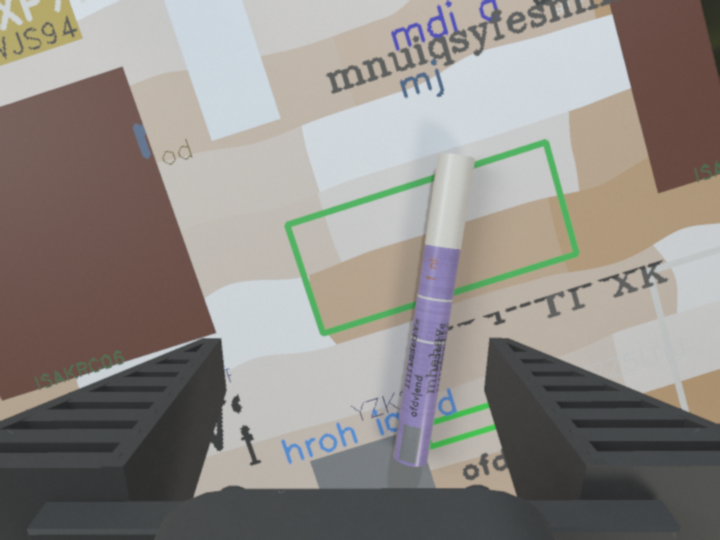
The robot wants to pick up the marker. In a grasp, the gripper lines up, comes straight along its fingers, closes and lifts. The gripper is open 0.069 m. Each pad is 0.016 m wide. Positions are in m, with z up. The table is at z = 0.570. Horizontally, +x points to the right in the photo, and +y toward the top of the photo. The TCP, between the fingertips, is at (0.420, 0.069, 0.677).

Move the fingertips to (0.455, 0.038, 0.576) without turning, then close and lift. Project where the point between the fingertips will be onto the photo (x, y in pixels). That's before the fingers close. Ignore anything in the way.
(431, 368)

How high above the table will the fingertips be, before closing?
0.006 m

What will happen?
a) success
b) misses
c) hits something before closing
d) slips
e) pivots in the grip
a

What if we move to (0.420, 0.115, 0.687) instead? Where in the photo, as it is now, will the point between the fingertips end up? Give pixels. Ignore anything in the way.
(355, 181)

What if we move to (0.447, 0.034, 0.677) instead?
(453, 487)

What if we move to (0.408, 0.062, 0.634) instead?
(320, 348)

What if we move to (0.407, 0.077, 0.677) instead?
(304, 332)

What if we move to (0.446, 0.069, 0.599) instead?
(418, 311)

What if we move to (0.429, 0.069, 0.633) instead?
(381, 329)

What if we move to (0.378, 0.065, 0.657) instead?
(216, 359)
